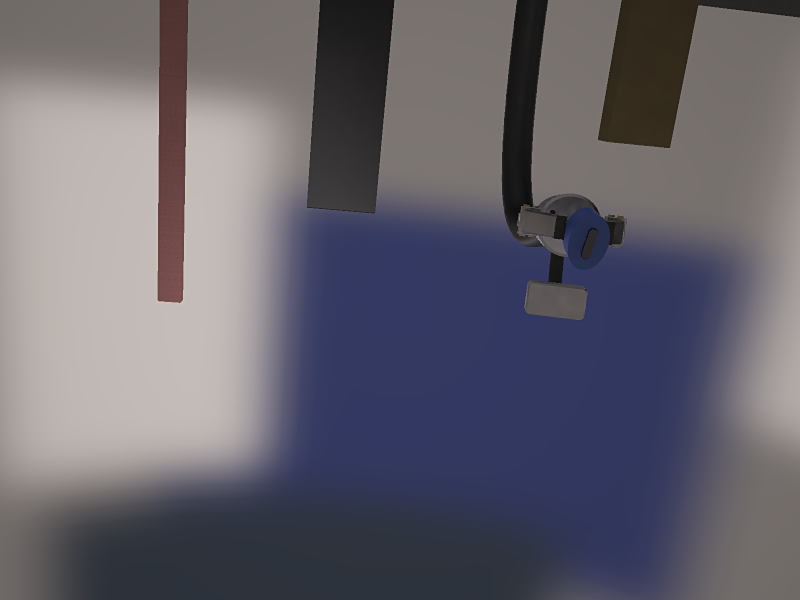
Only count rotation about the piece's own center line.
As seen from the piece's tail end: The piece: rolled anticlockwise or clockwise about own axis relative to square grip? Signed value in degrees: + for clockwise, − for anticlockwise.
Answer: -9
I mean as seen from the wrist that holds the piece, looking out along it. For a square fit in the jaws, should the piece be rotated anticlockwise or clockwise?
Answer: clockwise
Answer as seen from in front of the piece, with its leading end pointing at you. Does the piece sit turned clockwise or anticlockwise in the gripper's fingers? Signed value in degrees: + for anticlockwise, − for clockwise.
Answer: -9
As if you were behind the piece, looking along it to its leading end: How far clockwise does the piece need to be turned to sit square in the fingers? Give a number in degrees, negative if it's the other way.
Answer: 9
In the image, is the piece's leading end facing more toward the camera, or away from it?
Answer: toward
